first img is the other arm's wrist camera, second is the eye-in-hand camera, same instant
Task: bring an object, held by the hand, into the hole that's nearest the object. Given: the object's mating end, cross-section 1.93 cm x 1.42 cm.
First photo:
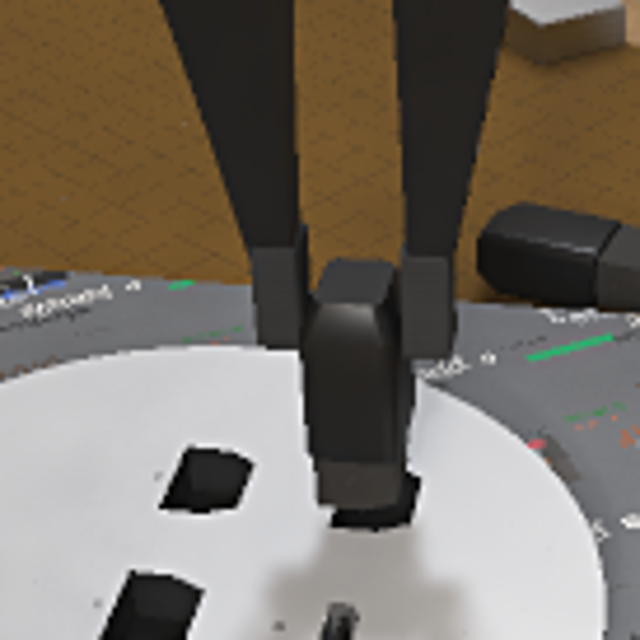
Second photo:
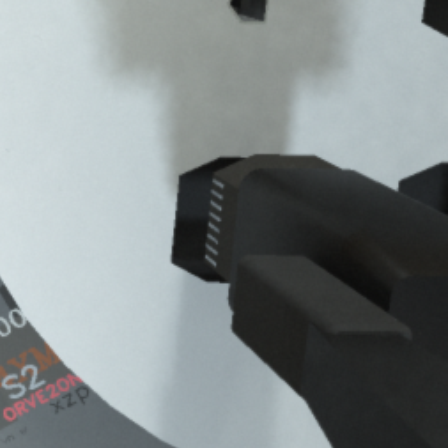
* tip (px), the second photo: (256, 217)
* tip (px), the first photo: (364, 478)
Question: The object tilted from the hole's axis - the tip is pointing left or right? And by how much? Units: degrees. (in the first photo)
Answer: 0°
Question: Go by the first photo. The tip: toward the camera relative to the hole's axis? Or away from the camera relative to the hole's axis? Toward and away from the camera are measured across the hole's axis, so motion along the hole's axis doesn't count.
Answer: toward
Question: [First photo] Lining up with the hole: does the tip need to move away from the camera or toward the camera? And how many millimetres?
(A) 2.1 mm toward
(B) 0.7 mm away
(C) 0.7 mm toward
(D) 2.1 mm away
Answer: D
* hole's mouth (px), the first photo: (378, 497)
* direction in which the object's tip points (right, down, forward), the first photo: [0.01, 0.87, 0.49]
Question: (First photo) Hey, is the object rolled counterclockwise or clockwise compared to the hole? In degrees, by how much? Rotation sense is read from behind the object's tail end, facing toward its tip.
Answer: counterclockwise, 1°
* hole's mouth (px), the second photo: (224, 220)
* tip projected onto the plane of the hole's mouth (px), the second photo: (237, 204)
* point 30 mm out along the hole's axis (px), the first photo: (372, 365)
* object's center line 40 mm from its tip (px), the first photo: (355, 293)
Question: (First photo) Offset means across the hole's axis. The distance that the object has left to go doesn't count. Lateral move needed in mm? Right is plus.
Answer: 2.3 mm
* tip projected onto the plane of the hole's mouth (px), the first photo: (366, 504)
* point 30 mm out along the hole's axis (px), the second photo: (326, 296)
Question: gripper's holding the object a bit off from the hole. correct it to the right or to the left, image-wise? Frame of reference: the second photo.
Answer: to the left
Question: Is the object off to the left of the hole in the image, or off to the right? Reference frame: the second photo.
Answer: It's off to the right.
